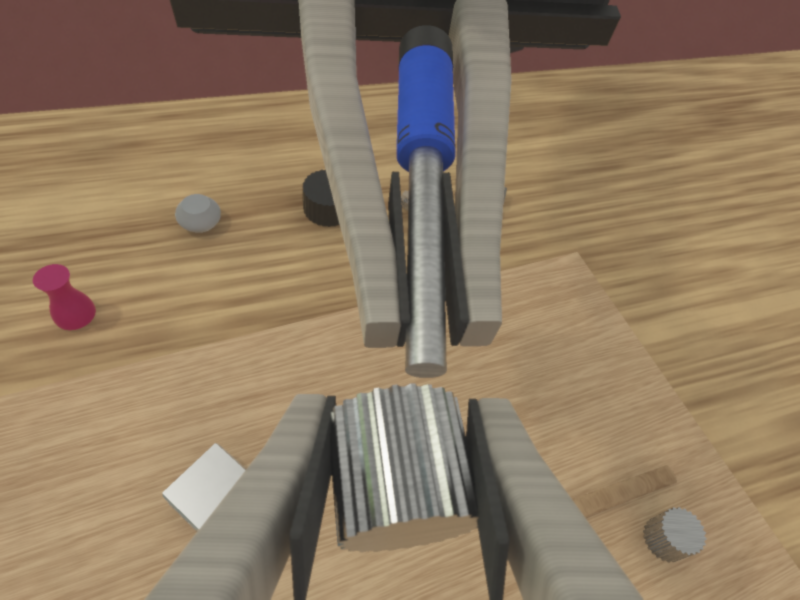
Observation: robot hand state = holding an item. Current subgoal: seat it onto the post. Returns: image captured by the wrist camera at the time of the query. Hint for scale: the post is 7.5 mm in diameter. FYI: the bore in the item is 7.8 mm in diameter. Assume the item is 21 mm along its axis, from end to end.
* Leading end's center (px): (393, 412)
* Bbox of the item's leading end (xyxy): [332, 386, 452, 435]
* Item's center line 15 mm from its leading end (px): (405, 495)
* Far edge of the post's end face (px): (425, 378)
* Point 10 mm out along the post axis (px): (425, 425)
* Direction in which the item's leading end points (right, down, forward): [-0.15, -0.83, 0.54]
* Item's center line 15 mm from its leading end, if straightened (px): (390, 497)
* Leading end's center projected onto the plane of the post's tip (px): (394, 382)

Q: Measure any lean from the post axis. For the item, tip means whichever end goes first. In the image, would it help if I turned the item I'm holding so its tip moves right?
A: Yes

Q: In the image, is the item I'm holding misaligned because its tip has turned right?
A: No

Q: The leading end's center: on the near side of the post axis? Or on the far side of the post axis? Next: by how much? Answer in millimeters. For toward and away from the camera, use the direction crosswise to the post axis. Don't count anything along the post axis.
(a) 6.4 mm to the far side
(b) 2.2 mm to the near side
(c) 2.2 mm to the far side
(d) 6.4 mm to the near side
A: a

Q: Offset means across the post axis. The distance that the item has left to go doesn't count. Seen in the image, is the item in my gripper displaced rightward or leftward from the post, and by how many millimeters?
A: Leftward, 5.8 mm

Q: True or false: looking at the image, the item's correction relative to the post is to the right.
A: True

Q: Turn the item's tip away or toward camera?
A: toward

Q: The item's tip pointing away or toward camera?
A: away

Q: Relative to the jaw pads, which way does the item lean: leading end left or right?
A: Left
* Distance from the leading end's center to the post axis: 8.7 mm
